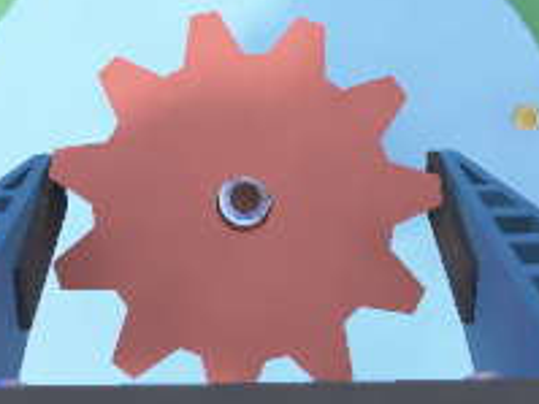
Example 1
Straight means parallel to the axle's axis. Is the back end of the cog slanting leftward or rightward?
It slants rightward.
